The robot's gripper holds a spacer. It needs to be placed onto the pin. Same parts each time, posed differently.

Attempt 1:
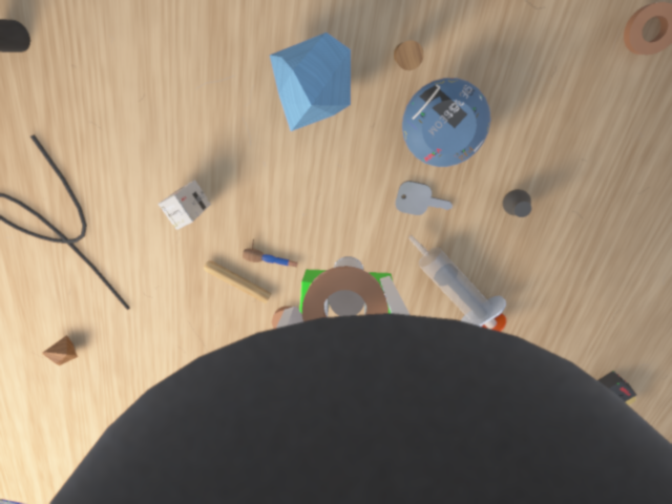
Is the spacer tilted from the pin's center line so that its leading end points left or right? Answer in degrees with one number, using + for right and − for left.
0
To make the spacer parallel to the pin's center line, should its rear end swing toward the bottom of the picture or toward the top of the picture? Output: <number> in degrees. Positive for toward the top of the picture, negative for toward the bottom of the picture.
0
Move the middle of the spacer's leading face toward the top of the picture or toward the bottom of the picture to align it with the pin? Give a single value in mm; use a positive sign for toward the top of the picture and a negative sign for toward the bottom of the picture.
0
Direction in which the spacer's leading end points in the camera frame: [0.04, -0.11, 0.99]

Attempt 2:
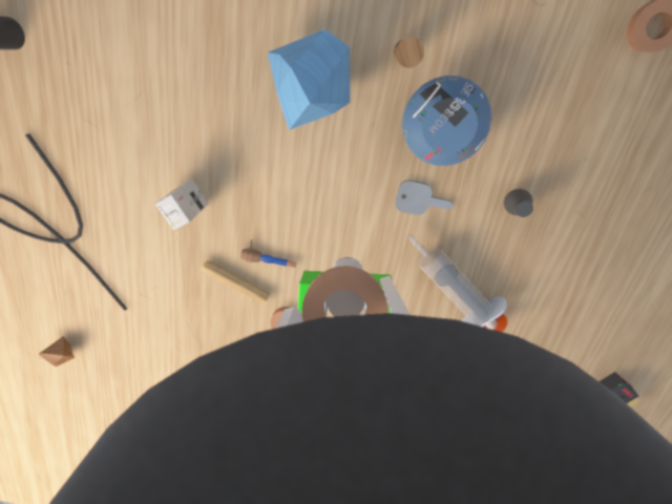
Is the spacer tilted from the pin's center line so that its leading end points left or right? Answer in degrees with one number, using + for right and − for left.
0
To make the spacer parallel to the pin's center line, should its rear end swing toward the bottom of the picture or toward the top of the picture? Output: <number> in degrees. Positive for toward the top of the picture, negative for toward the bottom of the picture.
0
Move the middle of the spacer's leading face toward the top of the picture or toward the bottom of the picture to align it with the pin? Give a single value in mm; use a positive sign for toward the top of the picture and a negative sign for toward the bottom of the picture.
0
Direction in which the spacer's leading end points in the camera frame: [0.04, -0.11, 0.99]

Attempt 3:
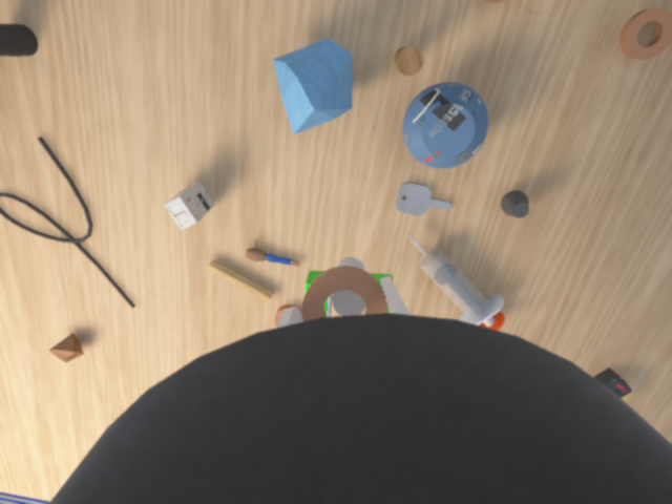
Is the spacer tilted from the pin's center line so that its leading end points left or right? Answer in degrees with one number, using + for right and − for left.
0
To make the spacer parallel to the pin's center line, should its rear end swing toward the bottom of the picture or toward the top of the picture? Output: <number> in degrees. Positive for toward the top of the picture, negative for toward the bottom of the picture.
0
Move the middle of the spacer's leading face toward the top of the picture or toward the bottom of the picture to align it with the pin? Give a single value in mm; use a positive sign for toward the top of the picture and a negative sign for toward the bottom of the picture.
-2
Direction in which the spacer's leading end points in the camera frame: [0.04, -0.13, 0.99]
